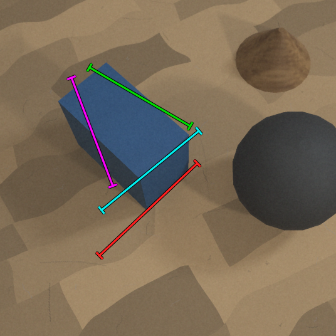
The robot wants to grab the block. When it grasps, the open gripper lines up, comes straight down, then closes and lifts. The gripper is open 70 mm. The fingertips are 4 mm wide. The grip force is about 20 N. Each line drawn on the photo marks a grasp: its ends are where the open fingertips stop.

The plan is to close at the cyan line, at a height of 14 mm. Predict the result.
It's held firmly, and lifts cleanly.
